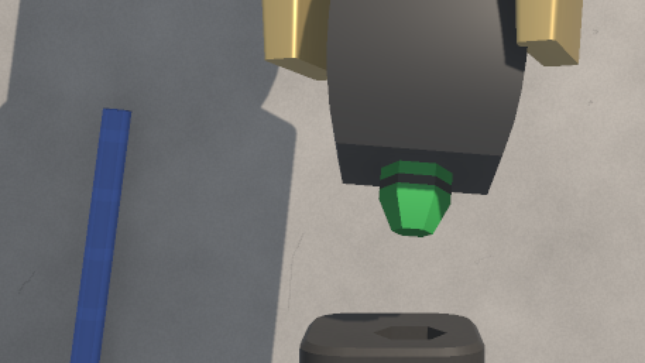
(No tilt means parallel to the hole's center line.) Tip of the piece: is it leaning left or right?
Left.
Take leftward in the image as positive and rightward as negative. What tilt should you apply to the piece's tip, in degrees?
-4°
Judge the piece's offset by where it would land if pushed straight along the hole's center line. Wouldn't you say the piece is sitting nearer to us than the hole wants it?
Yes
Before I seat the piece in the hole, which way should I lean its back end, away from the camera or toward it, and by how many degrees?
Toward the camera, by 18 degrees.
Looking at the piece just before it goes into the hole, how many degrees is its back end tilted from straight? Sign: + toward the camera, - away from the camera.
-18°
